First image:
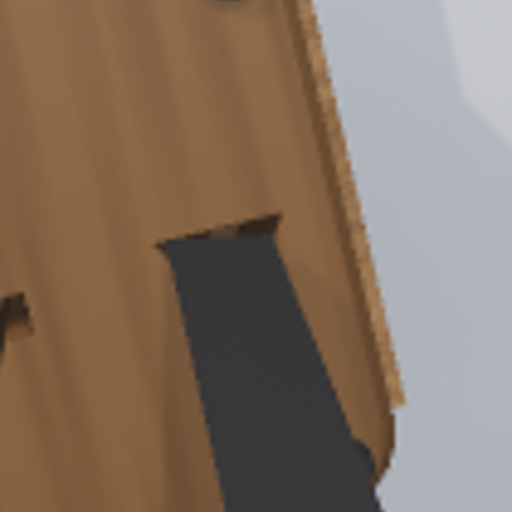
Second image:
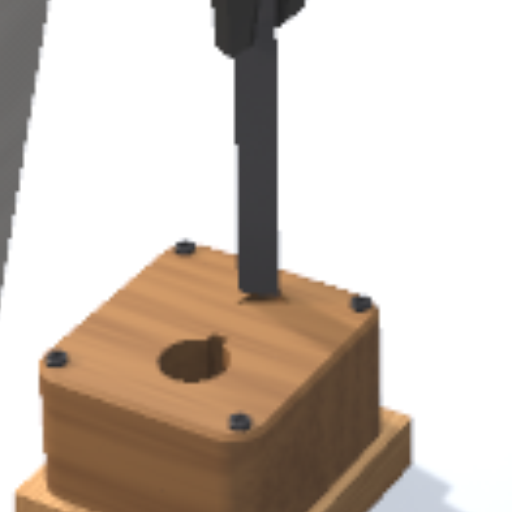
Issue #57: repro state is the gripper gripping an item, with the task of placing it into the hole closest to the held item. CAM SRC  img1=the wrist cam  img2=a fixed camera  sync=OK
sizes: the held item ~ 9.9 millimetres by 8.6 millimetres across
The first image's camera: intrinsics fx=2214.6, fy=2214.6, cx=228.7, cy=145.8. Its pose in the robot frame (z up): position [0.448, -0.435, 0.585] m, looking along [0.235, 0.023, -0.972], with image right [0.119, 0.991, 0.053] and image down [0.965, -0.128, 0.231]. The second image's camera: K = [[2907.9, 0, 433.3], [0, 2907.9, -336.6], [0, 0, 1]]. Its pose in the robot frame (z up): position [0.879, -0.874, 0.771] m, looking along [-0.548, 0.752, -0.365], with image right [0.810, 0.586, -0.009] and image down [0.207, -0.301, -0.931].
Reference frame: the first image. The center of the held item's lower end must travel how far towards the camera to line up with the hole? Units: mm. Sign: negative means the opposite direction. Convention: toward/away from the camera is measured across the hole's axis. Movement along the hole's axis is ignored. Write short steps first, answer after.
The first image: tip at (219, 267), hole at (227, 265)
The second image: tip at (261, 287), hole at (265, 294)
Let g be the gap along the axis, d the offset away from the first image's camera, and s the offset to the right in the first image
s ≈ -0.7 mm
In the first image it looks 0.0 mm out along the axis: 0.29 g + 0.96 d + 0.01 s = 0.0
In the second image it looks 1.6 mm out along the axis: 0.83 g - 0.34 d + 0.44 s = 1.6
Solving: g = 2.0 mm, d = -0.6 mm
Answer: -0.6

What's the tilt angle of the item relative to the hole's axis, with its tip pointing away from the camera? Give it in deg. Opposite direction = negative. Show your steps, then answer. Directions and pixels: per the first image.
If it were straight, the item would be seen about 17° from end-on
It's seen about 17° from end-on
Its rear end leans 17 - 17 = 0°
Answer: 0

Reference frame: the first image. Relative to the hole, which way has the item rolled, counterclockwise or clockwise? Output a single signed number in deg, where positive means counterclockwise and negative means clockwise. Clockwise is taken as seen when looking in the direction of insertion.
-12
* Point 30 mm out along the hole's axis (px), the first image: (246, 371)
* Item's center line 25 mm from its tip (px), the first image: (245, 352)
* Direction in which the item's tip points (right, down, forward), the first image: [-0.09, -0.22, 0.97]
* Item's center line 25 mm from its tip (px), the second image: (260, 193)
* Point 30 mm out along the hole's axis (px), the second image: (261, 182)
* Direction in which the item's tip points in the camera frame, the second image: [-0.01, 0.94, 0.34]
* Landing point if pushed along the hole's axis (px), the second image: (261, 295)
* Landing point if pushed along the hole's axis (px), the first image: (218, 260)
